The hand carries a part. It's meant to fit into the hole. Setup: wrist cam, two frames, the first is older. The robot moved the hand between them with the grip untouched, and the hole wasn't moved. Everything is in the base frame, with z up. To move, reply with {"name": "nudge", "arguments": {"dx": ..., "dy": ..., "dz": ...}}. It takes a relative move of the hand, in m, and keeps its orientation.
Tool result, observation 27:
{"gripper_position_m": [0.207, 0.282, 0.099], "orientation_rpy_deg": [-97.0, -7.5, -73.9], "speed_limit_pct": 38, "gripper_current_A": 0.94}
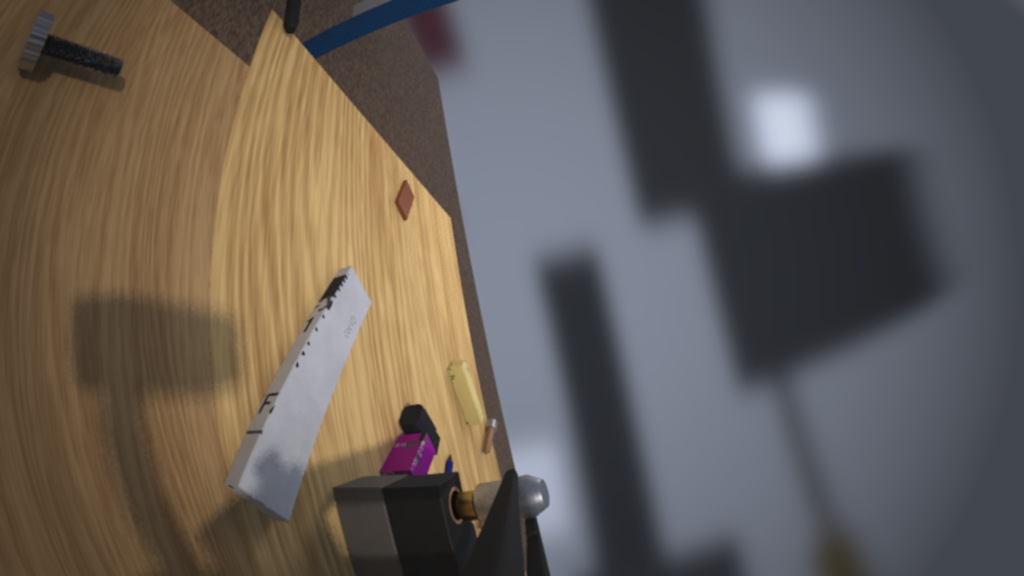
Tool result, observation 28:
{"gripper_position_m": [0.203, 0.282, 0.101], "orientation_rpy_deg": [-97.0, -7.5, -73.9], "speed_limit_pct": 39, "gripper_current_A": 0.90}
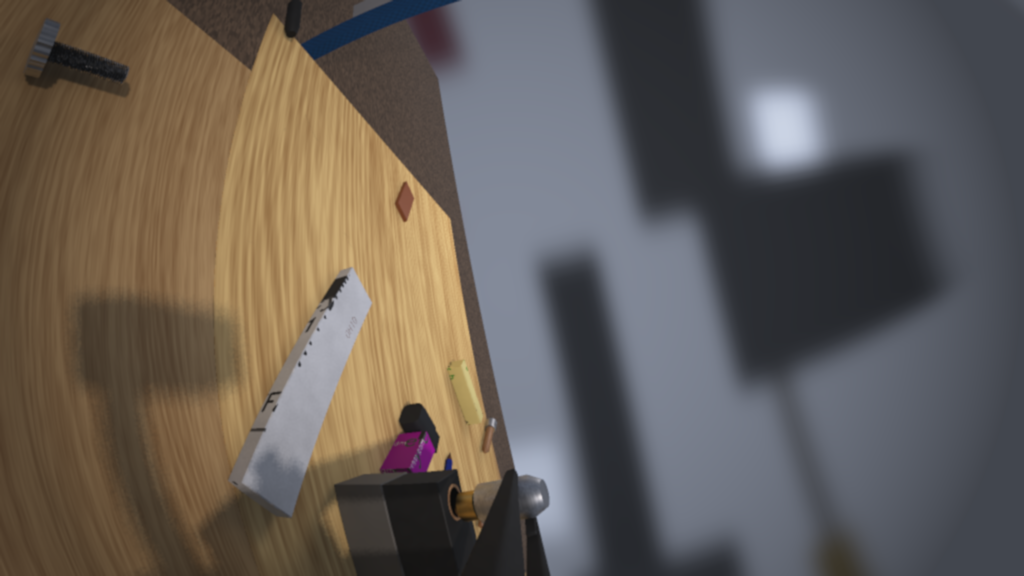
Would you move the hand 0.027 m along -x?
{"name": "nudge", "arguments": {"dx": -0.027, "dy": 0.000, "dz": 0.000}}
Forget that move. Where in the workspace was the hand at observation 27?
[0.207, 0.282, 0.099]
